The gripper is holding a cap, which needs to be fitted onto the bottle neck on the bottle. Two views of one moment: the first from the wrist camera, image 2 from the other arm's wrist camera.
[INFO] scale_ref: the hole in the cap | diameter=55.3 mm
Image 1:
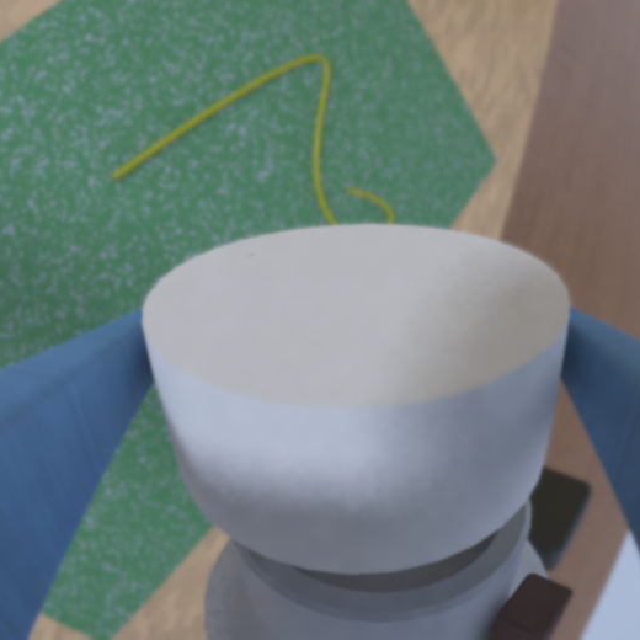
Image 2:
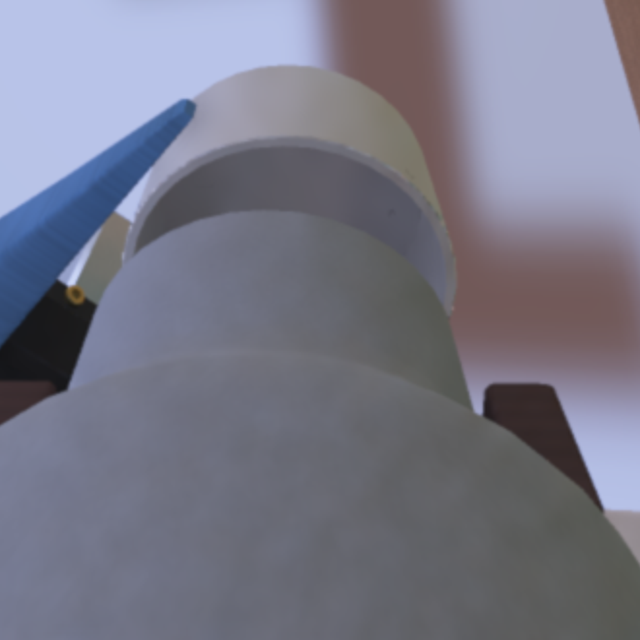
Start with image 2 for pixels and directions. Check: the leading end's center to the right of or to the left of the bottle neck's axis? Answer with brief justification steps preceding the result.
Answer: Leading end at x=287, y=284, bottle neck at x=271, y=356
Gap along the axis ≈ 15.8 mm
Pushed straight on, it lands at x=286, y=367
Its miss has a component of 15.5 px to the right
Scale that way ≈ 6.6 px/mm
Offset = 15.5 / 6.6 = 2.3 mm
Answer: Right
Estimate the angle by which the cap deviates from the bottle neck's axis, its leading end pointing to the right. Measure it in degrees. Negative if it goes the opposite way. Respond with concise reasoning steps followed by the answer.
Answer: Leading end at x=287, y=284
20 mm back along its center line: x=289, y=208
If it were straight, that would be at x=288, y=206
The difference has a component of 1.1 px to the right
At about 4.85 px/mm, that's 1.1 / 4.85 = 0.2 mm
Its rear end leans asin(0.2 / 20) = 1° that way, so its leading end points to the left
Answer: -1
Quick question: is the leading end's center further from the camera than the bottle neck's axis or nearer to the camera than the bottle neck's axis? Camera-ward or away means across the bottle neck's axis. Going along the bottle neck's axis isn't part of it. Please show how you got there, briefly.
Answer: Image 2: leading end at x=287, y=284, bottle neck at x=271, y=356
Image 1: leading end at x=360, y=427, bottle neck at x=379, y=492
Let g be the gap along the axis, d the offset away from image 2's camera, and s the offset to the right in image 2
s ≈ 2.4 mm
In image 2 it looks 10.7 mm out along the axis: 0.76 g - 0.65 d + 0.01 s = 10.7
In image 1 it looks -3.2 mm across the axis (right is positive): -0.61 d - 0.8 s = -3.2
Solving: g = 15.8 mm, d = 2.1 mm
Answer: Further
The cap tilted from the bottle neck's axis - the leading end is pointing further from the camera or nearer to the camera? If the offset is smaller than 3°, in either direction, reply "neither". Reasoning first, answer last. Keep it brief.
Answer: Leading end at x=287, y=284
20 mm back along its center line: x=289, y=208
If it were straight, that would be at x=288, y=206
The difference has a component of 1.9 px further from the camera
At about 4.07 px/mm, that's 1.9 / 4.07 = 0.5 mm
Its rear end leans asin(0.5 / 20) = 1° that way, so its leading end points nearer to the camera
Answer: neither
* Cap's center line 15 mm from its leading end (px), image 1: x=357, y=350
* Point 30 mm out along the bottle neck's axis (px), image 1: x=381, y=353
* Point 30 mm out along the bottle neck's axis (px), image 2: x=276, y=217
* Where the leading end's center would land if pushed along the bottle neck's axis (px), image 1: x=362, y=493
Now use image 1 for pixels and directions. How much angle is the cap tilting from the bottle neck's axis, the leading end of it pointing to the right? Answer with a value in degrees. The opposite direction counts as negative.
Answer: 1
